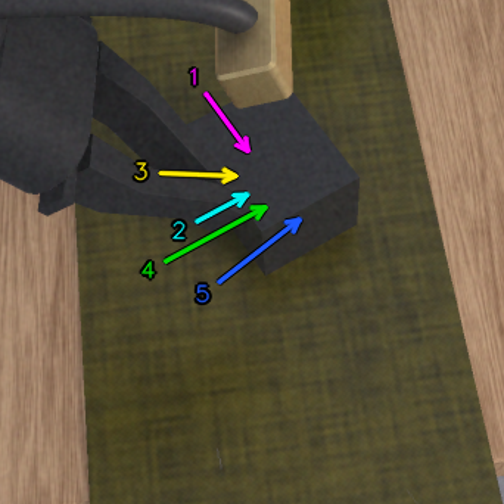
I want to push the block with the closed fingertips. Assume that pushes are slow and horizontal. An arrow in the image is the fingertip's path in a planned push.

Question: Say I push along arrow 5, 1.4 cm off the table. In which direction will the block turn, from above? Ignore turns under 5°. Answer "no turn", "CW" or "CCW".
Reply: CCW
